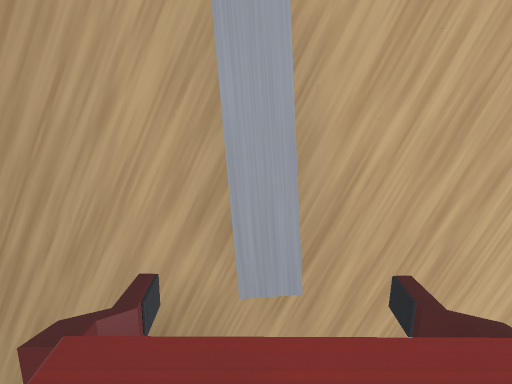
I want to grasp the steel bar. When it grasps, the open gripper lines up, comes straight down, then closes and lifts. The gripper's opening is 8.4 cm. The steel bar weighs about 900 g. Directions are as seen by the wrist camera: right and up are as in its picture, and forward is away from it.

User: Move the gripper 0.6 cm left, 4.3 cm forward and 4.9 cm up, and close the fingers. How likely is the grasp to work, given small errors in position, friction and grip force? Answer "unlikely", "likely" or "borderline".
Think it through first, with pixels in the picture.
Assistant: Open fingertips: (170, 164) and (345, 166)
Their height above the table: 1.3 cm
Way in: clear.
The fingers overlap it by 1.5 cm from their tips.
Width at the pads: 3.1 cm
Once gripped, the pads press on it about 5° from head-on.
Weight: about 900 g
Center of mass: (260, 157), 0.4 cm horizontally from the middle of where it's gripped
The pads can hold that.
Answer: likely
